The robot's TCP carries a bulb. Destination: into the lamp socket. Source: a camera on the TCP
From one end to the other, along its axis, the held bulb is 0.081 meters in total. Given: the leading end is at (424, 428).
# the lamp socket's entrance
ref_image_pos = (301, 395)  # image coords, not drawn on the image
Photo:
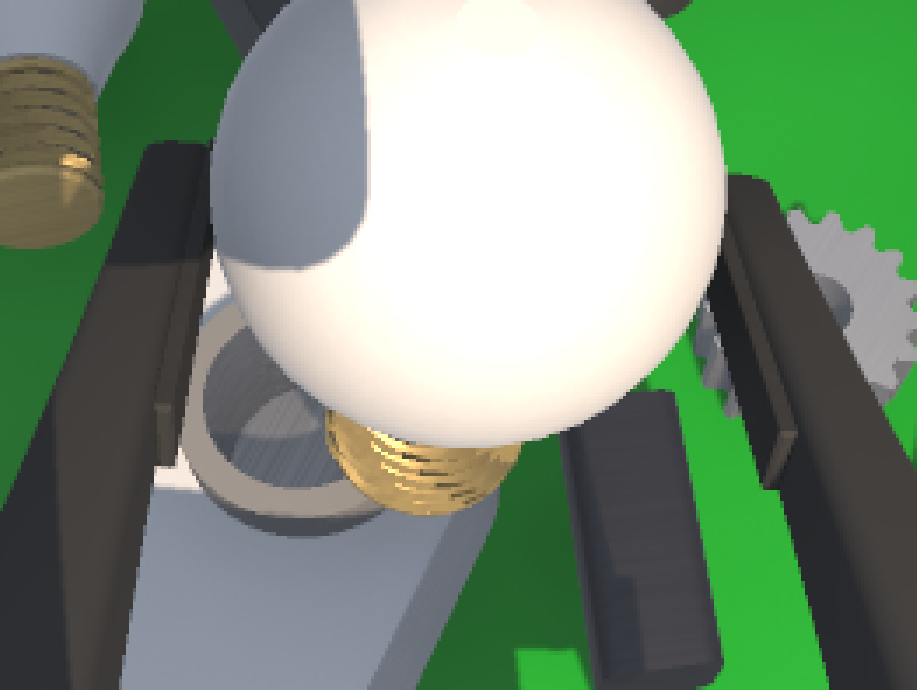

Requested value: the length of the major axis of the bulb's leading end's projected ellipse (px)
180

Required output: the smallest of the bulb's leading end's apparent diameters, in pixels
163

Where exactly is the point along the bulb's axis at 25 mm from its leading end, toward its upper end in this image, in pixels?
(440, 340)

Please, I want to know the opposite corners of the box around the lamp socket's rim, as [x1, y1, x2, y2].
[203, 308, 400, 488]

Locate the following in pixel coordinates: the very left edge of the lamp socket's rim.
(203, 411)

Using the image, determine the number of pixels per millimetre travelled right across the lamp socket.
7.2

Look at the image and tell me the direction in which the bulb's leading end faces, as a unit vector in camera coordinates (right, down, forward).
[-0.11, 0.58, 0.81]

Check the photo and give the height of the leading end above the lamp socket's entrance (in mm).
7.1

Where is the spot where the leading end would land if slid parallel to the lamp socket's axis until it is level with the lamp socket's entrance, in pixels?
(425, 449)

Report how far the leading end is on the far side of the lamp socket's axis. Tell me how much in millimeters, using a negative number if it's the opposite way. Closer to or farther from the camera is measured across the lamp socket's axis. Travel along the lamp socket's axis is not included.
-11.0

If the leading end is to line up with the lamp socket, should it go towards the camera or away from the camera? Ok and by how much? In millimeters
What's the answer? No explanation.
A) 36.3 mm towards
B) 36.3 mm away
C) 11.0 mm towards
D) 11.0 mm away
D

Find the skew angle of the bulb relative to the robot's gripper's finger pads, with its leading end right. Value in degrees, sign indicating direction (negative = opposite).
0
